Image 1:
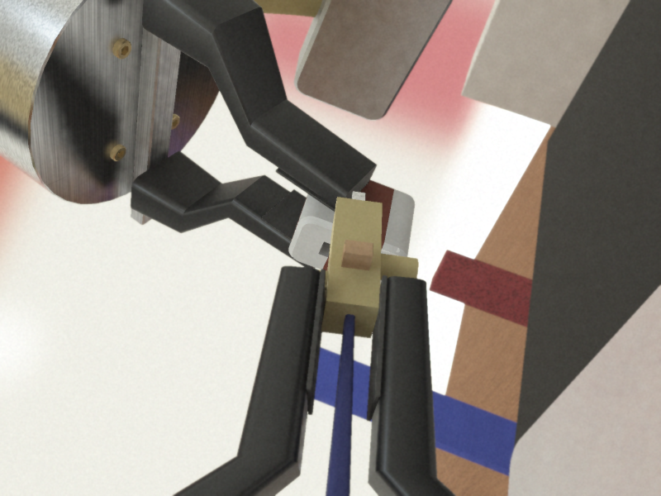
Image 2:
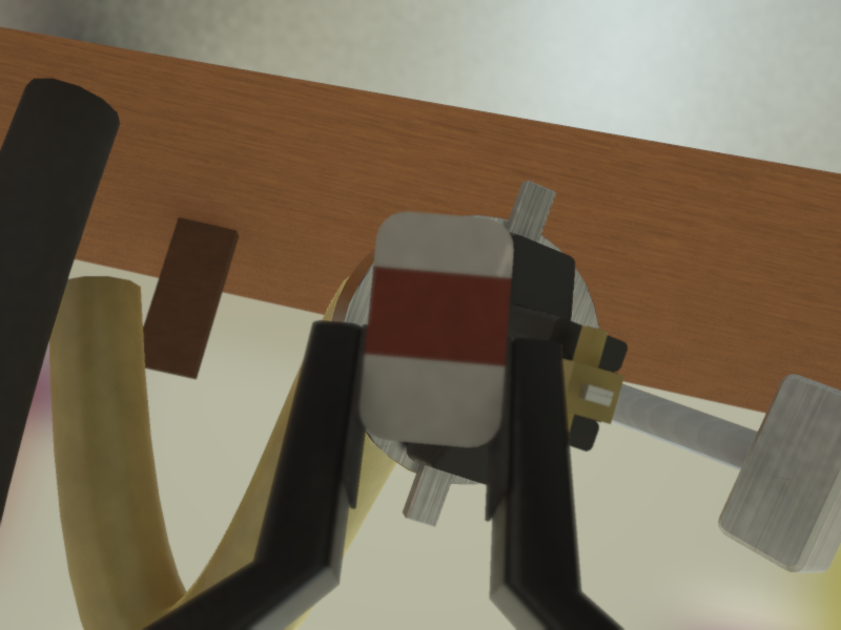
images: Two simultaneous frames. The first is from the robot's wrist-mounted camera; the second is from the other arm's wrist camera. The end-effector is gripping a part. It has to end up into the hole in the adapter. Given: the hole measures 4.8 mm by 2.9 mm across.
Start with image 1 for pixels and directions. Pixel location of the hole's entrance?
[326, 249]

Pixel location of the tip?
[357, 199]

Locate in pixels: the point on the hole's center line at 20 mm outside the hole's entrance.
[308, 312]

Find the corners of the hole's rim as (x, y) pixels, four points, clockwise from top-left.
[323, 241], [335, 245], [329, 257], [318, 253]

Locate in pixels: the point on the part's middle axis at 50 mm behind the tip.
[341, 440]

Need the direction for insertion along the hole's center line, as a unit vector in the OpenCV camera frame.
[0.19, -0.70, 0.69]

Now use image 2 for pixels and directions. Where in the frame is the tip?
[599, 395]

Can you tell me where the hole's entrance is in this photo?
[433, 378]

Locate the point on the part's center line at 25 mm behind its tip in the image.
[570, 383]

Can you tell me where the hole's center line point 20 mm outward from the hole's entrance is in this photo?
[431, 384]

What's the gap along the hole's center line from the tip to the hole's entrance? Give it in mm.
10.1 mm

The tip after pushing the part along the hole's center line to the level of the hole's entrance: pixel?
[615, 393]

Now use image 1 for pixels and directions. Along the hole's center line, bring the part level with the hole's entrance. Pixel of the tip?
[365, 169]

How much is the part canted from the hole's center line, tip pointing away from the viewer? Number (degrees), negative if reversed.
0

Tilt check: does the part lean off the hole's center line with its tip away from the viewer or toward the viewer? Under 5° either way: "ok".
ok

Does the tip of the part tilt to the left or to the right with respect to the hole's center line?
Left

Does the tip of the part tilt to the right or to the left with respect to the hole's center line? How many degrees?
Left, 7°

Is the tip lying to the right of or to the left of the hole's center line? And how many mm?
Right, 3.7 mm

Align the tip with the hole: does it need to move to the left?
Yes

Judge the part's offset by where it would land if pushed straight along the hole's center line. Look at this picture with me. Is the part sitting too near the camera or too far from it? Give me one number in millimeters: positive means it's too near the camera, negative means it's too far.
+27.1 mm

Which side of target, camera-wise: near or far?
Near.

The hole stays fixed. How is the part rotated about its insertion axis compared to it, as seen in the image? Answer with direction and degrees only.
counterclockwise 11 degrees

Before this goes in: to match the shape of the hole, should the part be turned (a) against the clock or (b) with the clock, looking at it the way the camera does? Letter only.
b
